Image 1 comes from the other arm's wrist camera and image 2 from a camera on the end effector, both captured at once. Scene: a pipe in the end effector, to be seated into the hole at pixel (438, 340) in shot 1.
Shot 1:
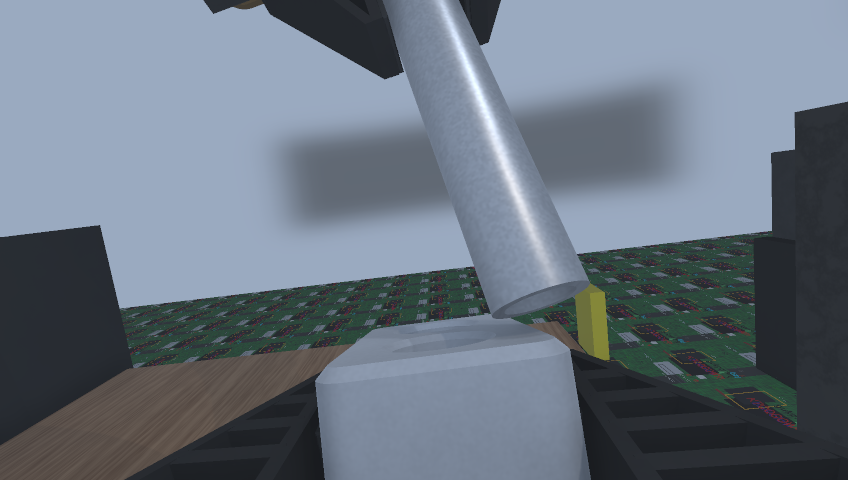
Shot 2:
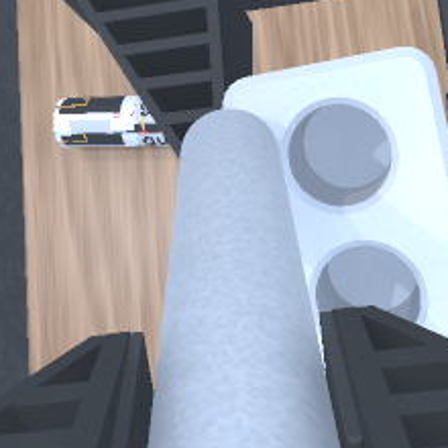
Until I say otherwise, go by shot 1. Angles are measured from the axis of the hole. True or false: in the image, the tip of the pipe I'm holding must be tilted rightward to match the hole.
False
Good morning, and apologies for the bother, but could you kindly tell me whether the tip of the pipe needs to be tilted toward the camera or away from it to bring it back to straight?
Away
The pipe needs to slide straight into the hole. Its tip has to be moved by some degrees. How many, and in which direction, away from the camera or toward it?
16 degrees, away from the camera.
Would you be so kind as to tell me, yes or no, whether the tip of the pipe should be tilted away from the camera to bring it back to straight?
Yes
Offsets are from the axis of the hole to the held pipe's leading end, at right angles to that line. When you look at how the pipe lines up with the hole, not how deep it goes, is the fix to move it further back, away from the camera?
Yes
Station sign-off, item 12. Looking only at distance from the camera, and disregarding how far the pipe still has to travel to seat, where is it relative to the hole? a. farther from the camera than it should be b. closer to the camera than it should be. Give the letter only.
b
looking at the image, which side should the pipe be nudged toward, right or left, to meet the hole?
left
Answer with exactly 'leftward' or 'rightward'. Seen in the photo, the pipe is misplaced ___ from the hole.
rightward
